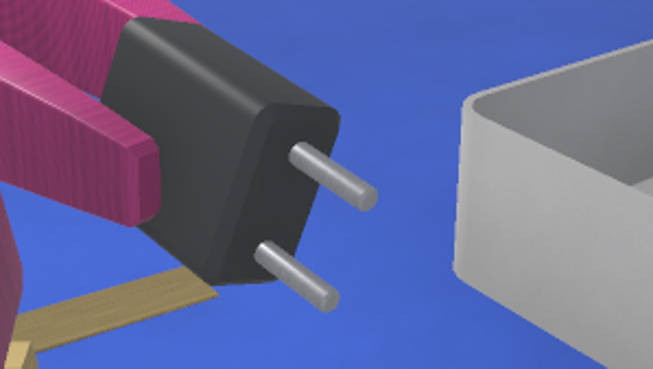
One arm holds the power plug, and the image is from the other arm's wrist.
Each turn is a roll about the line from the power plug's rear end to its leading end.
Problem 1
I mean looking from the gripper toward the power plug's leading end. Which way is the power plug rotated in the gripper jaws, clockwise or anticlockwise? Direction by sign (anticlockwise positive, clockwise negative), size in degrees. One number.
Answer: +19
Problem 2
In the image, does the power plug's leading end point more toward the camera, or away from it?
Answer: Toward
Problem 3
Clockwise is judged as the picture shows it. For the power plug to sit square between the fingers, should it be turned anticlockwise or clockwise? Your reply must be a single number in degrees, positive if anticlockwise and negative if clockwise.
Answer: +19
